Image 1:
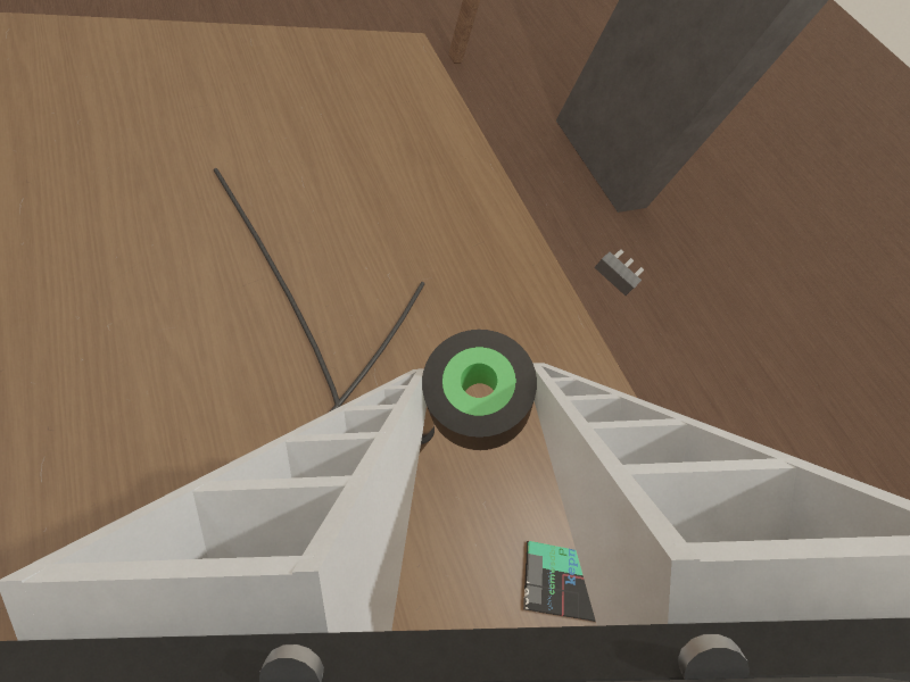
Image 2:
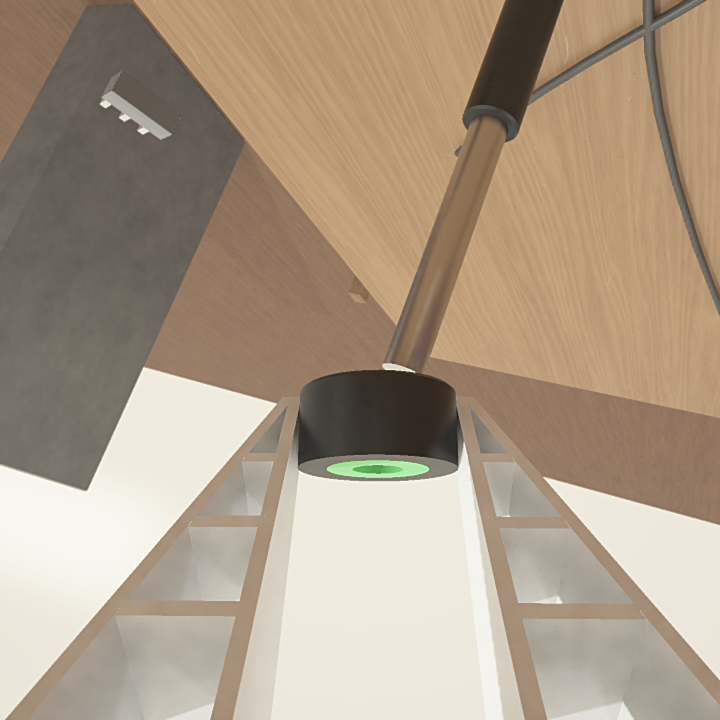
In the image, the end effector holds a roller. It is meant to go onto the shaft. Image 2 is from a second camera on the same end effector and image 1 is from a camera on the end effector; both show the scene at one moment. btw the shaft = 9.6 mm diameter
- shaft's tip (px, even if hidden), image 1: (461, 366)
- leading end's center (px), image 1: (479, 399)
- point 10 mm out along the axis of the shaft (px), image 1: (470, 353)
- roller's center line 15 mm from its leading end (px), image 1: (479, 381)
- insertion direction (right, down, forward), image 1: [-0.27, 0.47, 0.84]
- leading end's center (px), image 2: (377, 391)
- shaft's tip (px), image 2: (402, 372)
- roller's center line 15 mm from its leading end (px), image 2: (377, 464)
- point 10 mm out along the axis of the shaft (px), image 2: (387, 412)
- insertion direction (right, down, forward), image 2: [0.34, -0.91, 0.24]
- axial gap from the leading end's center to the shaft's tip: 9.6 mm
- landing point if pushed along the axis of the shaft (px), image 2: (393, 349)
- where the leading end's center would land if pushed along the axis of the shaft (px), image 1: (470, 409)
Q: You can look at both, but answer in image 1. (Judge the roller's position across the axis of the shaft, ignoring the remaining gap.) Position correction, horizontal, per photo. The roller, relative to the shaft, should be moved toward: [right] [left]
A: Left
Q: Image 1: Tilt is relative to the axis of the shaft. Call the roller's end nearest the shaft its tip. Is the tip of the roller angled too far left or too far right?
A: Too far right
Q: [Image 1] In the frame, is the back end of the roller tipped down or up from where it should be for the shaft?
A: down
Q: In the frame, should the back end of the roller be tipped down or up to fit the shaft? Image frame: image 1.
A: up
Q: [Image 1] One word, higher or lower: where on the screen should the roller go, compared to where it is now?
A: higher
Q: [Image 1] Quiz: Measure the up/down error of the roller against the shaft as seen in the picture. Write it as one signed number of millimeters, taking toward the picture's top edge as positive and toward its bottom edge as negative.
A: -15.2 mm
